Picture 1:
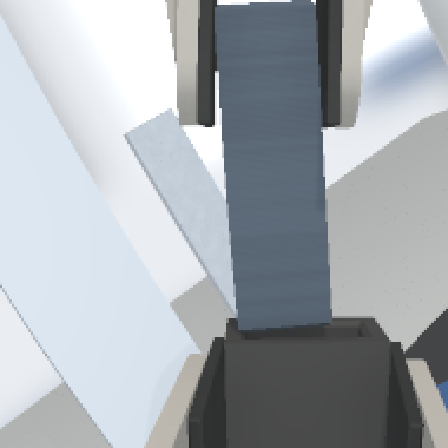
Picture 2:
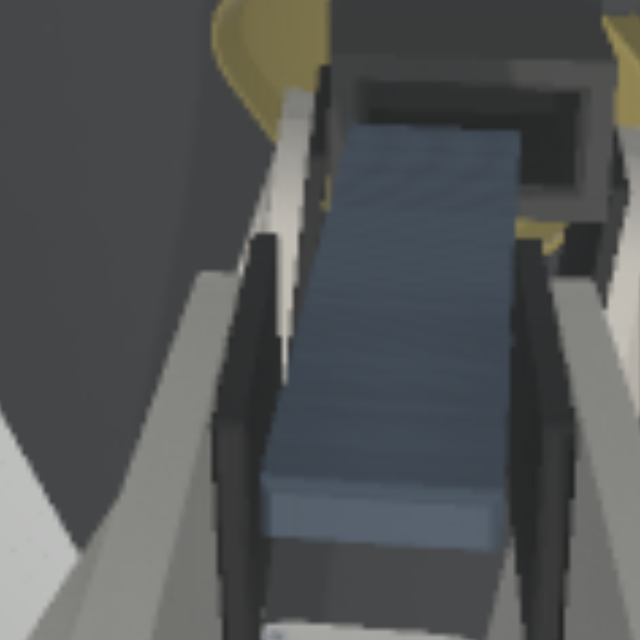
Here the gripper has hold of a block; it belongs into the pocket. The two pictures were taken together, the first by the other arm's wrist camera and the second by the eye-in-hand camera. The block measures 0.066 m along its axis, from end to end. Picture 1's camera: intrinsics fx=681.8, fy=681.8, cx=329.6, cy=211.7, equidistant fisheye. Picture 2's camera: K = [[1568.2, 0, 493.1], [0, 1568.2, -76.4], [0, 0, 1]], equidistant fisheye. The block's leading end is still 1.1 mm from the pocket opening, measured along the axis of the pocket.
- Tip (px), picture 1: (284, 325)
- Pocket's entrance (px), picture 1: (304, 329)
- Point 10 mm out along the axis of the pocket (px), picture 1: (305, 283)
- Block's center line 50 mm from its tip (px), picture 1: (268, 82)
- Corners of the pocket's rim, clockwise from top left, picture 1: (245, 322), (358, 321), (367, 336), (245, 337)
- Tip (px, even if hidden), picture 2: (435, 148)
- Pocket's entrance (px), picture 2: (471, 140)
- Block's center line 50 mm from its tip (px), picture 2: (397, 407)
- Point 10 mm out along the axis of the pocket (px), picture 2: (475, 173)
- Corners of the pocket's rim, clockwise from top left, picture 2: (365, 88), (581, 95), (574, 189), (363, 184)
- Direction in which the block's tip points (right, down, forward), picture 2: [0.03, -0.32, 0.95]
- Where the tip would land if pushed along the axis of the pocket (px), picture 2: (435, 145)
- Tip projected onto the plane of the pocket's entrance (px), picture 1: (284, 330)
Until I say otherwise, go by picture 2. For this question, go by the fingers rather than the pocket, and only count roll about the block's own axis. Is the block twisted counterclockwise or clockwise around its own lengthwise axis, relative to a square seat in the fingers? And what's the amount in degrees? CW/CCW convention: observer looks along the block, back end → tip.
0 deg
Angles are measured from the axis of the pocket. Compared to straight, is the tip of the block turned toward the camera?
Yes
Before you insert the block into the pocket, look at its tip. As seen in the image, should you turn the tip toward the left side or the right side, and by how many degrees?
The left side, 5 degrees
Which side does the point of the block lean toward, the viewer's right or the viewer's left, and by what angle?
The viewer's right, 5°
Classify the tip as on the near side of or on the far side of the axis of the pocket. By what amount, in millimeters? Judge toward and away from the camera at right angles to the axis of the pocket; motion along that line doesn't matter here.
0 mm
